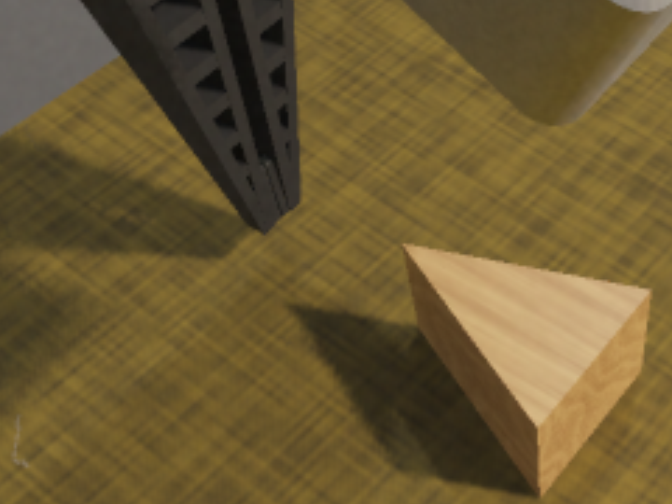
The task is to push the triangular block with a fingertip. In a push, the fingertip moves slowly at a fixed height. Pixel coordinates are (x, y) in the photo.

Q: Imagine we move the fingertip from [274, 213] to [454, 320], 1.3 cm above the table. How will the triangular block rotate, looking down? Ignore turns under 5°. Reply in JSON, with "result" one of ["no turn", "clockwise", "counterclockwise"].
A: {"result": "no turn"}
